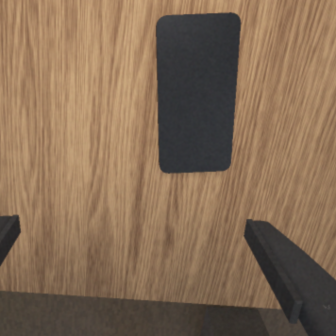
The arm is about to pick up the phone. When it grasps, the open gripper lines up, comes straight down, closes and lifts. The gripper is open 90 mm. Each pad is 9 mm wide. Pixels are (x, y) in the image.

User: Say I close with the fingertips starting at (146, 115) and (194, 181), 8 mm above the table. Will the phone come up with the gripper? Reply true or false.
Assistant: false
